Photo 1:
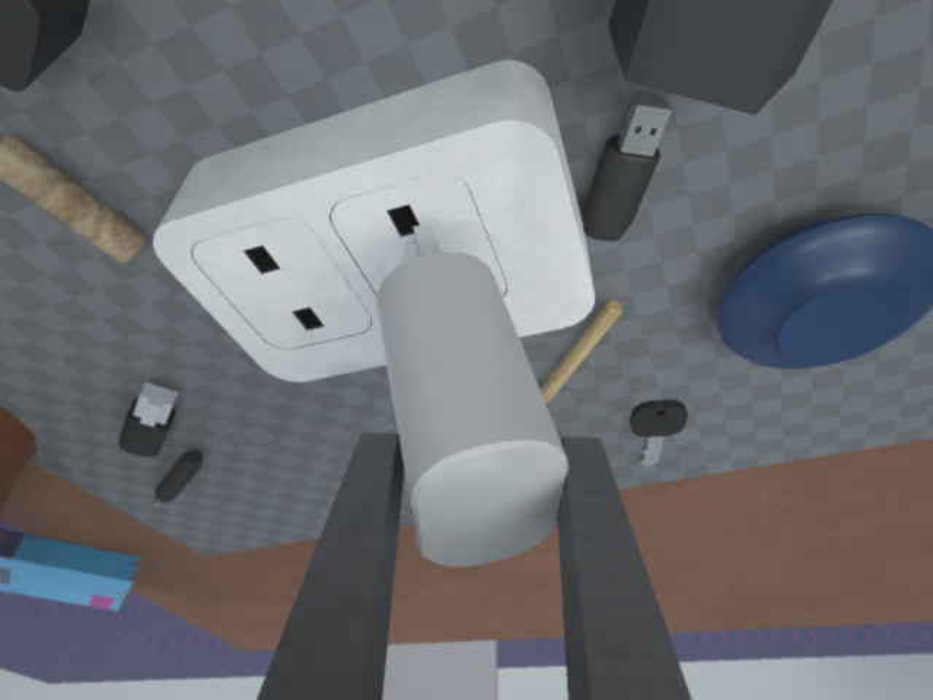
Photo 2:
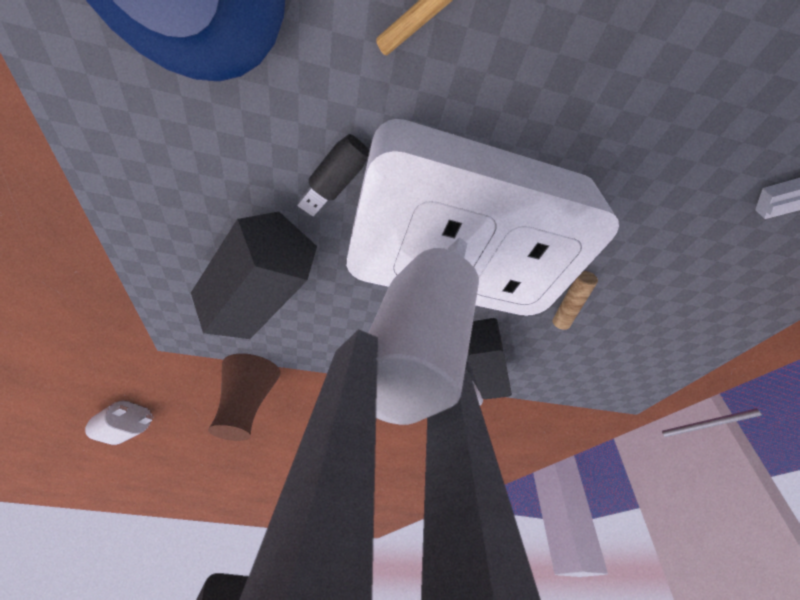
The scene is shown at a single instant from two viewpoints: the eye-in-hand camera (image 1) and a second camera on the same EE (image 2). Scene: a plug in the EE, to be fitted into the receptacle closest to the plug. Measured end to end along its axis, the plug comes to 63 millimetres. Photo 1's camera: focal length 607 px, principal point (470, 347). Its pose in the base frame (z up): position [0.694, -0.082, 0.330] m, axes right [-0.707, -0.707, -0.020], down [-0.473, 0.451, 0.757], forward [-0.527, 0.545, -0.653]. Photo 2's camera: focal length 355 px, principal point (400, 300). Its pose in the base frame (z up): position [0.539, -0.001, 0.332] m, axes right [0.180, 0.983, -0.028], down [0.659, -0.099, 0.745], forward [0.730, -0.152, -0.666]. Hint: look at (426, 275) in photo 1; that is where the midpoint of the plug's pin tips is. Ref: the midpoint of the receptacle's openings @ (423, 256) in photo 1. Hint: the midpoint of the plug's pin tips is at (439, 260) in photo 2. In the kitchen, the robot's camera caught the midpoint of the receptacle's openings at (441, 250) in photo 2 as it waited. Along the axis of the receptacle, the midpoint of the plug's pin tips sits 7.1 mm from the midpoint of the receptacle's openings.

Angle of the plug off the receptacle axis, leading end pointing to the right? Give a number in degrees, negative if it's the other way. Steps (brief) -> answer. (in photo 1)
Leading end at (426, 275)
50 mm back along its center line: (473, 449)
If it were straight, that would be at (407, 465)
The difference has a component of 63.5 px to the right
At about 5.62 px/mm, that's 63.5 / 5.62 = 11.3 mm
Its rear end leans asin(11.3 / 50) = 13° that way, so its leading end points to the left
Final answer: -13
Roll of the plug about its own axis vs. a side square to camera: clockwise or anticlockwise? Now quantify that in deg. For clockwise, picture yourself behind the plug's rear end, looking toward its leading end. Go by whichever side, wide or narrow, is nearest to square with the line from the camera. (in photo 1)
clockwise, 9°
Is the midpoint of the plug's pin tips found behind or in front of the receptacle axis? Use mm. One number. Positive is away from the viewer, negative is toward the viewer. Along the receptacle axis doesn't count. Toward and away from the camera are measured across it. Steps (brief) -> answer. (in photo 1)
Photo 1: leading end at (426, 275), receptacle at (423, 256)
Photo 2: leading end at (439, 260), receptacle at (441, 250)
Let g be the gap along the axis, d the offset away from photo 1's camera, and s the offset to the right in photo 1
s ≈ 1.1 mm
In photo 1 it looks 4.3 mm out along the axis: 0.66 g + 0.75 d = 4.3
In photo 2 it looks 4.2 mm out along the axis: 0.65 g - 0.48 d - 0.59 s = 4.2
Solving: g = 7.1 mm, d = -0.5 mm
Final answer: -0.5
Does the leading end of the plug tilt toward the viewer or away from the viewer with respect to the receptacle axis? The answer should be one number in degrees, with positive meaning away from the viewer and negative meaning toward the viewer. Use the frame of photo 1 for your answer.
6
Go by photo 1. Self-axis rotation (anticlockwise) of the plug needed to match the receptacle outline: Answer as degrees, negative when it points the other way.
19
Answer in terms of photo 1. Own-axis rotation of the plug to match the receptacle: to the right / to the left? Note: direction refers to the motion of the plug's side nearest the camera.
left
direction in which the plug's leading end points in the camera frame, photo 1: [-0.22, -0.69, 0.69]
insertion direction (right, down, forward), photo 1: [0.02, -0.76, 0.65]
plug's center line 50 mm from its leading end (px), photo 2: (409, 358)
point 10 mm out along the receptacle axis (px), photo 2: (443, 266)
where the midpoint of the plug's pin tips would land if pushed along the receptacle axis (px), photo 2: (438, 249)
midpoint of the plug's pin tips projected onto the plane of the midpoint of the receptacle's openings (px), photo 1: (428, 255)
